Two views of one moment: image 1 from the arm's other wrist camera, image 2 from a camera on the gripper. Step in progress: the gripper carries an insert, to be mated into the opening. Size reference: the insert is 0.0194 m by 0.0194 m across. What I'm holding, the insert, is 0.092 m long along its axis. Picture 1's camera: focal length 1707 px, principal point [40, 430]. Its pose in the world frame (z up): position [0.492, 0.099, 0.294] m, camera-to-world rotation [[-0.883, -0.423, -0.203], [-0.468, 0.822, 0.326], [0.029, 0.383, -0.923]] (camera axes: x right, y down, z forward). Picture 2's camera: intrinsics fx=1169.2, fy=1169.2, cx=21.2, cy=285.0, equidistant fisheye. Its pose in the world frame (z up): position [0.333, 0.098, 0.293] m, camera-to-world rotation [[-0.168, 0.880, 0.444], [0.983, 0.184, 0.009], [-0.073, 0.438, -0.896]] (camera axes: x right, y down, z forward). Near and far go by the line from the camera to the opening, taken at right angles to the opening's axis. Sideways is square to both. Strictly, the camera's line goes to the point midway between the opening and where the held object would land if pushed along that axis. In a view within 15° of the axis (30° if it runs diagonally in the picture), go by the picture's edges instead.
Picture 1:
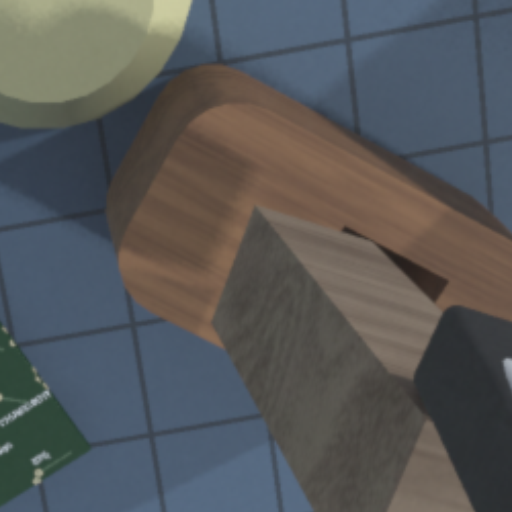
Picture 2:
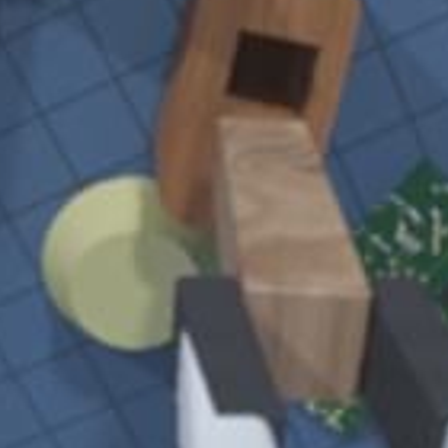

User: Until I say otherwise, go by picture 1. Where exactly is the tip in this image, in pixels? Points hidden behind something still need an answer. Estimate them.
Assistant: [290, 281]
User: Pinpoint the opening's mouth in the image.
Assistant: [364, 306]
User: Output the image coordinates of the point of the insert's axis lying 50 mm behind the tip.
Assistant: [371, 389]
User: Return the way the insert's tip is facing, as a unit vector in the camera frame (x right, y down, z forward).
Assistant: [-0.07, -0.35, 0.93]
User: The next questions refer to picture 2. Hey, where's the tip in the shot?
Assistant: [259, 160]
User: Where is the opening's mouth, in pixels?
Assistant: [271, 78]
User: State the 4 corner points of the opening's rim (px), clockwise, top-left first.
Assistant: [239, 28], [322, 46], [301, 127], [219, 109]
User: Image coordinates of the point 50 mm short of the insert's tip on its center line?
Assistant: [278, 244]
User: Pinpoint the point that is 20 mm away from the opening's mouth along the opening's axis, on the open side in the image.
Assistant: [282, 103]
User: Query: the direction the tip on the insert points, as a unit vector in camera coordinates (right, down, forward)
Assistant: [0.11, -0.41, 0.90]
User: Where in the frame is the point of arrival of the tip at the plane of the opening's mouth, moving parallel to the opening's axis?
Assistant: [253, 143]
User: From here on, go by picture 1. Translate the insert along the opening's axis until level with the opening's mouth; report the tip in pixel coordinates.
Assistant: [278, 259]
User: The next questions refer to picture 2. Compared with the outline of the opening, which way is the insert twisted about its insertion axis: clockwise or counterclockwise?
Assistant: It's twisted counterclockwise.
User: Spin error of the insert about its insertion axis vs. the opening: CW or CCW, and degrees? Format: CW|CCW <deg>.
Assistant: CCW 10
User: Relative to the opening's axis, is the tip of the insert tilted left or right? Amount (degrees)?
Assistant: Right, 1°
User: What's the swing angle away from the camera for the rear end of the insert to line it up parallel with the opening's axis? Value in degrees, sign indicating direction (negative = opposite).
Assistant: +2
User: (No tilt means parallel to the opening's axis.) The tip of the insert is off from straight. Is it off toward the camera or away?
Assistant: away
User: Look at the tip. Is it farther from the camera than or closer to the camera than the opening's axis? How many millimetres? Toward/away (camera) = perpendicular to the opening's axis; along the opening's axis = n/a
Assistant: Farther, 13 mm
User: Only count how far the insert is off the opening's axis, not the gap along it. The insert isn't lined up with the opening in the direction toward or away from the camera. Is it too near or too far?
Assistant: Too far
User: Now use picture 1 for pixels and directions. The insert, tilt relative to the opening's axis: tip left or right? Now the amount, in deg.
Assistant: Left, 3°
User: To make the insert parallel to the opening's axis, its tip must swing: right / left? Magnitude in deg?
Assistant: Right, 3°
